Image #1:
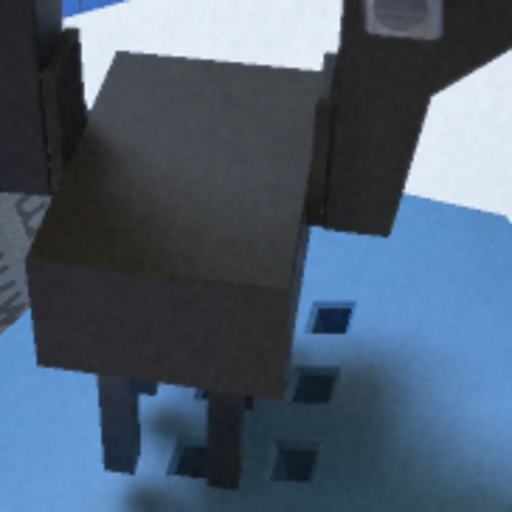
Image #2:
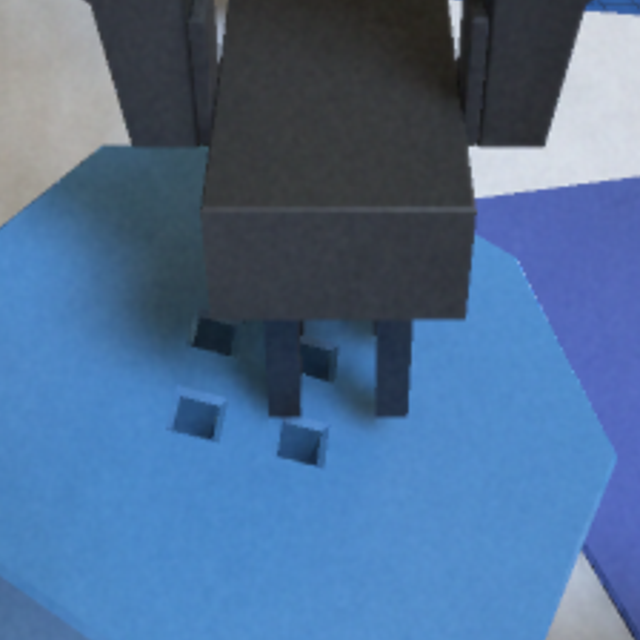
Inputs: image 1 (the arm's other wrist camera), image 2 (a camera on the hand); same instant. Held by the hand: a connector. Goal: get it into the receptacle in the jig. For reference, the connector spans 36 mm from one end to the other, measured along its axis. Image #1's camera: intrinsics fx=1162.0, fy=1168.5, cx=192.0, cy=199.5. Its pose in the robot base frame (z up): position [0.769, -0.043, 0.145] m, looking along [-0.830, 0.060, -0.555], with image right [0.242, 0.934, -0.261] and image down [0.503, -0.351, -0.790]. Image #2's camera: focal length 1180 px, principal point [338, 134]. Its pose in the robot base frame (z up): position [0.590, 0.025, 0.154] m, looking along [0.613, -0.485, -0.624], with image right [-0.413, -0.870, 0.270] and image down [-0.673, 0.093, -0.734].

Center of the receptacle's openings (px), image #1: [266, 383]
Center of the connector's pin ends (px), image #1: [192, 390]
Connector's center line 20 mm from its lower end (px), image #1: [192, 270]
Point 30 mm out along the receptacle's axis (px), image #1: [204, 191]
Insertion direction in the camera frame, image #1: [0.26, 0.79, 0.55]
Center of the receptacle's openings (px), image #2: [264, 344]
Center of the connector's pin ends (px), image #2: [338, 325]
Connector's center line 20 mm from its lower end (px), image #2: [338, 203]
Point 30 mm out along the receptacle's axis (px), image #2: [331, 164]
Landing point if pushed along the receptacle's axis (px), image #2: [332, 338]
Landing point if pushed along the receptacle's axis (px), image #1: [197, 404]

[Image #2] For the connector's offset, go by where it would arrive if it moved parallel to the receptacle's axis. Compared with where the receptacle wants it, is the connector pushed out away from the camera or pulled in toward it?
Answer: Pushed out

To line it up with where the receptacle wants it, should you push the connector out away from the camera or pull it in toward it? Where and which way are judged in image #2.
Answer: Pull in

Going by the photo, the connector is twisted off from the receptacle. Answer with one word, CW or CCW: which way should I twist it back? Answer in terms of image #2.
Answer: CW

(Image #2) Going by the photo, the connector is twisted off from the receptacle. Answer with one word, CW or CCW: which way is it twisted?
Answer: CCW

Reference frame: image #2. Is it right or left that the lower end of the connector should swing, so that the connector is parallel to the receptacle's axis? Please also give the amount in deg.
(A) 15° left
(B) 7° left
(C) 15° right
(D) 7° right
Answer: A

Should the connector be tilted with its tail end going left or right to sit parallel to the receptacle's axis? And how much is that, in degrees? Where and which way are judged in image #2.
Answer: 15° right

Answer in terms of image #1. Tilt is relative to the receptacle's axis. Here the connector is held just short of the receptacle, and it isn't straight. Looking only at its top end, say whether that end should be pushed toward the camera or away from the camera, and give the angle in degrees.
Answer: Away from the camera, 7°

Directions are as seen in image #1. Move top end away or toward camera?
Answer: away

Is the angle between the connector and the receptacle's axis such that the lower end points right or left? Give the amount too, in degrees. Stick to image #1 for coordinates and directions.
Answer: 14° left

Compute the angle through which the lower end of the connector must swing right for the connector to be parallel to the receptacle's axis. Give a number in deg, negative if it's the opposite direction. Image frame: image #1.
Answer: 14
